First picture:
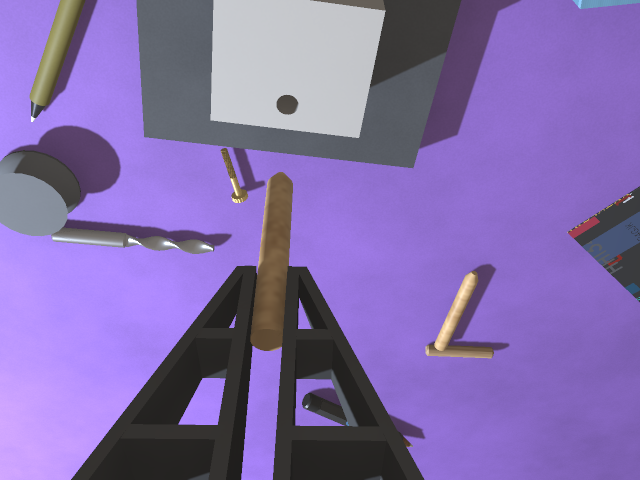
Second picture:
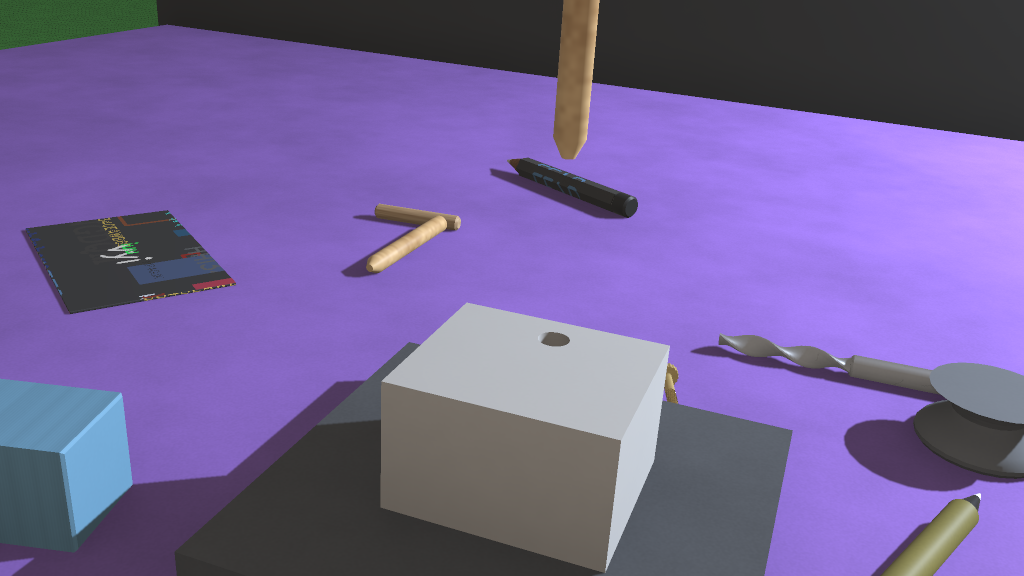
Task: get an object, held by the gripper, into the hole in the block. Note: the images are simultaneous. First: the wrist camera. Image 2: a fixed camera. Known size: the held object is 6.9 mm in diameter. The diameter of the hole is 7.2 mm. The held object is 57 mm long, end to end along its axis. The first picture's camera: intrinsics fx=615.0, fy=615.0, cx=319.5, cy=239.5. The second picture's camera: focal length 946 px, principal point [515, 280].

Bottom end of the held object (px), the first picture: [280, 176]
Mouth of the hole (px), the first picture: [287, 104]
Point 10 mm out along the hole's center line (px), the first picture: [286, 120]
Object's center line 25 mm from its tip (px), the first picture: [275, 236]
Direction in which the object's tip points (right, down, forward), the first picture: [0.00, -0.66, 0.75]
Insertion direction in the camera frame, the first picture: [0.00, -0.66, 0.75]
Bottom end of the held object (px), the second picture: [568, 157]
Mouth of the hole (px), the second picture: [553, 339]
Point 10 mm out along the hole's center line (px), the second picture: [557, 298]
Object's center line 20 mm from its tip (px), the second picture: [576, 59]
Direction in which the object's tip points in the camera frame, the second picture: [-0.06, 0.92, 0.39]
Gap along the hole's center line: 42 mm
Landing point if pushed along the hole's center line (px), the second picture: [552, 342]
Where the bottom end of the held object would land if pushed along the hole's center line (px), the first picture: [287, 100]
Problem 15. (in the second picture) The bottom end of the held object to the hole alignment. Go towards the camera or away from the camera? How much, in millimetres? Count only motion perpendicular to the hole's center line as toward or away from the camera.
2 mm away
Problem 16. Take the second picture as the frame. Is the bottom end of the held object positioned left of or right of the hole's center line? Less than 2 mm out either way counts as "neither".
neither
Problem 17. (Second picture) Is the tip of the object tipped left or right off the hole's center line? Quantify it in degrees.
0.0°
